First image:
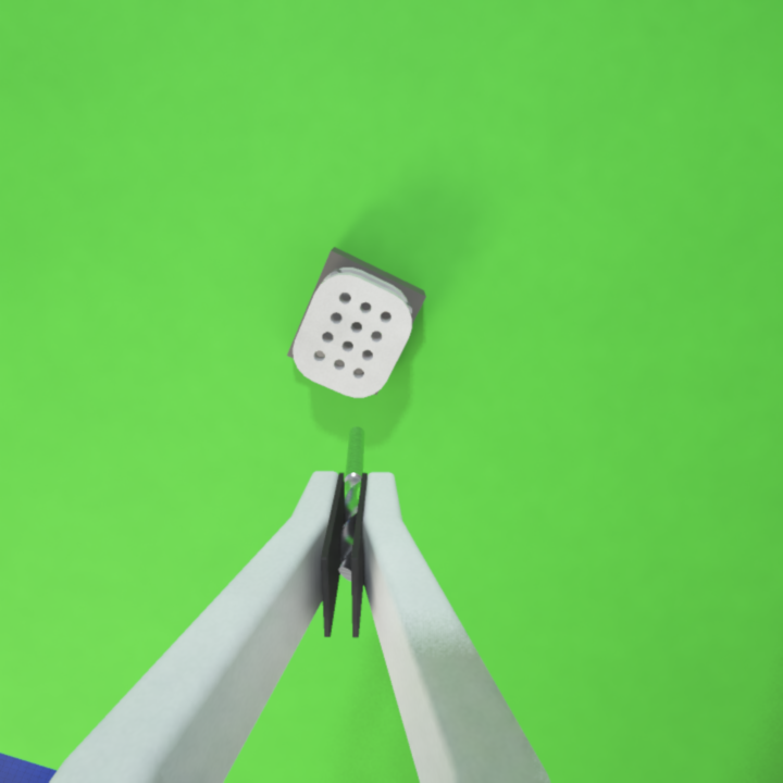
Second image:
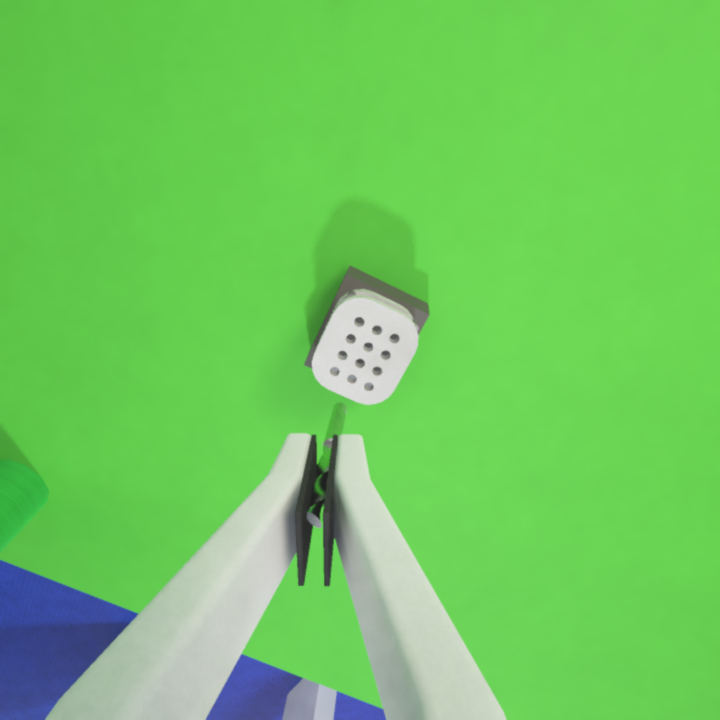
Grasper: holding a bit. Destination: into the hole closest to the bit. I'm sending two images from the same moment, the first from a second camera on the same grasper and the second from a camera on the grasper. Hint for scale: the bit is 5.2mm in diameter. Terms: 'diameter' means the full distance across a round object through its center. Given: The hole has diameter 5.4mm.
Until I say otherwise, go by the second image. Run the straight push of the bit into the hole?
Yes. It's lined up and straight, so slide it straight in.
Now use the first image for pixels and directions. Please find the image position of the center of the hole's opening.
[367, 355]
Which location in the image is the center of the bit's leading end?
[356, 432]
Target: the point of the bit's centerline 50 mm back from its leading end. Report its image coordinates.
[350, 533]
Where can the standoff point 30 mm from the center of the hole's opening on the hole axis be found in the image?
[364, 377]
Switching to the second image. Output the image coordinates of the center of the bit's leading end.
[340, 408]
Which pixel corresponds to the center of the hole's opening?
[350, 339]
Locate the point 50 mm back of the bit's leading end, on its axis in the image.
[321, 487]
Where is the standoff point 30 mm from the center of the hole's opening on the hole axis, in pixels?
[347, 358]
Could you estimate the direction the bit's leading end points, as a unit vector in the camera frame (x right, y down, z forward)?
[0.05, -0.32, 0.95]
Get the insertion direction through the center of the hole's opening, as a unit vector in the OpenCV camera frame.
[0.02, -0.35, 0.94]
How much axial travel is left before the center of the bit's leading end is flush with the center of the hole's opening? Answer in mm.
82.9 mm
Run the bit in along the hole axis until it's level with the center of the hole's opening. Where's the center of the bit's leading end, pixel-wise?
[350, 339]
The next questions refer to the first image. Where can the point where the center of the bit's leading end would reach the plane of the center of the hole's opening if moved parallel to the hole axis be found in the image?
[367, 355]
